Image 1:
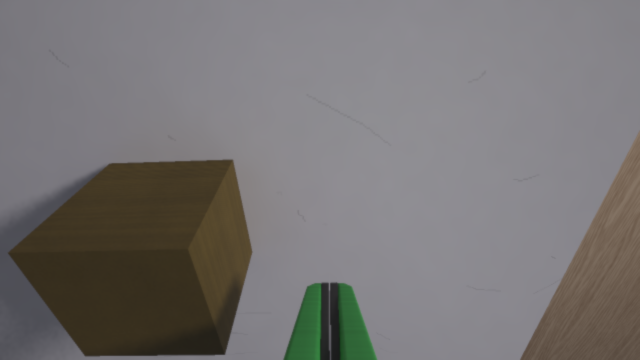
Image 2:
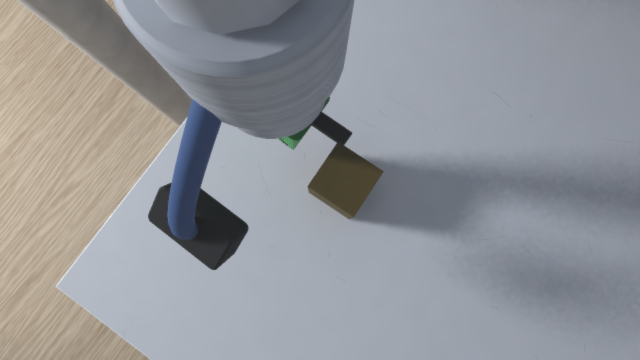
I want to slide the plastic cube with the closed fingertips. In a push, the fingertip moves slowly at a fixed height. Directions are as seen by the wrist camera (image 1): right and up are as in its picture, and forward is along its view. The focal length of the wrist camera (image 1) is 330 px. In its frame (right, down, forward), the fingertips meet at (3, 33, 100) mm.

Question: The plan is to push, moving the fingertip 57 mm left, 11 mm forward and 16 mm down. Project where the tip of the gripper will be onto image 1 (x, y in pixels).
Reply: (159, 325)

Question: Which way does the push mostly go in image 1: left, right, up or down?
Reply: left

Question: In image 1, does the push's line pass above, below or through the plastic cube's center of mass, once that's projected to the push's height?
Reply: Below it

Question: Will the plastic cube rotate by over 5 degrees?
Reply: Yes.

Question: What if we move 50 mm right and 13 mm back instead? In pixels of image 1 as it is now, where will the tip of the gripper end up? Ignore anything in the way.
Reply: (520, 305)

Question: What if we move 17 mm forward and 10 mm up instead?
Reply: (328, 244)
